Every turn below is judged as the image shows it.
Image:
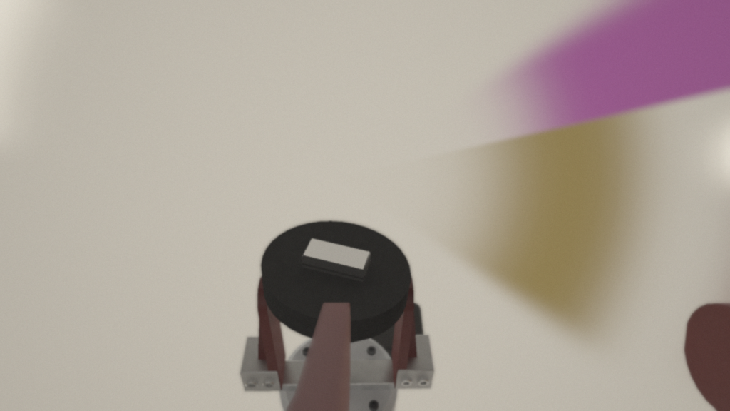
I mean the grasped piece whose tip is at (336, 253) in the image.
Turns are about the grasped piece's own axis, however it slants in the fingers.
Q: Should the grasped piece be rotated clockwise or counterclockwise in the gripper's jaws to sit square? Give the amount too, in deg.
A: Counterclockwise, 16°
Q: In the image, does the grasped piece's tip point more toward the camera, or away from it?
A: Toward
